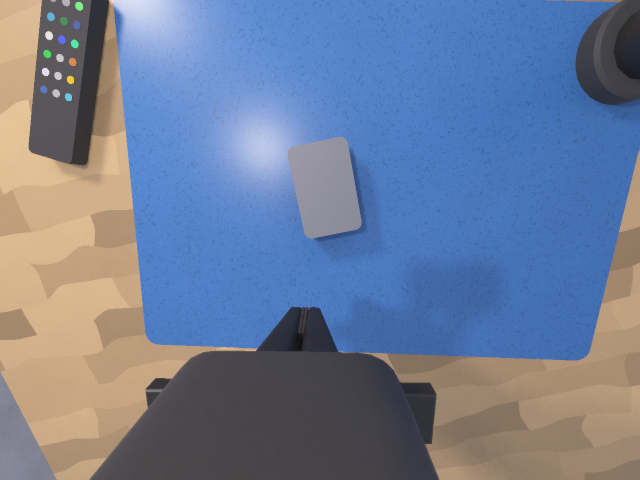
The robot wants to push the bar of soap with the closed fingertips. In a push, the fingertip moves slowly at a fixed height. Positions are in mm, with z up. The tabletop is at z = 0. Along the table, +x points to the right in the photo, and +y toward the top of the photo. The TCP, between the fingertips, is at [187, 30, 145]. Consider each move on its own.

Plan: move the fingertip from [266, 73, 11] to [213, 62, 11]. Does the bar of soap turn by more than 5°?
Yes

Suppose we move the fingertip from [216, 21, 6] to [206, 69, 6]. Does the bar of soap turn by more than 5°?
No

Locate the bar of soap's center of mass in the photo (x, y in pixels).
[325, 189]

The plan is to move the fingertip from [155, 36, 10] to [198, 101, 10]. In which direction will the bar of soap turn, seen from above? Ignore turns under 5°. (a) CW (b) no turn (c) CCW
c

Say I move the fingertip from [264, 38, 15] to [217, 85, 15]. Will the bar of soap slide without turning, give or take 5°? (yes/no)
yes

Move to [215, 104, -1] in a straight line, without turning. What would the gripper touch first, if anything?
The bar of soap
